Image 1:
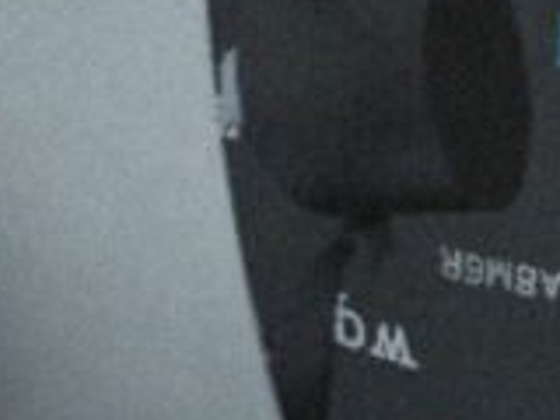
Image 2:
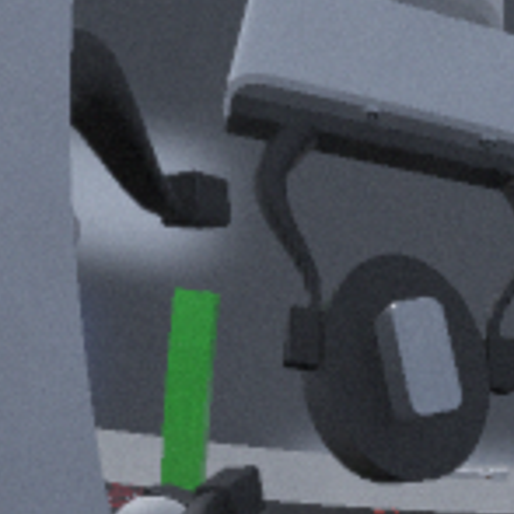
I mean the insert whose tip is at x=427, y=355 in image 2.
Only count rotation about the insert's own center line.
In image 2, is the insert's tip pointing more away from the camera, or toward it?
toward
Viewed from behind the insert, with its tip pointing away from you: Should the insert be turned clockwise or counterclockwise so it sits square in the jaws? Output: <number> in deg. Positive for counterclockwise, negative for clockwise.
17
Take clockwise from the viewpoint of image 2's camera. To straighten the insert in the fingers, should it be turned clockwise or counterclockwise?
clockwise
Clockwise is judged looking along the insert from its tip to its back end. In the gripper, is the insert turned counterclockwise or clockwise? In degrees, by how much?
counterclockwise, 17°
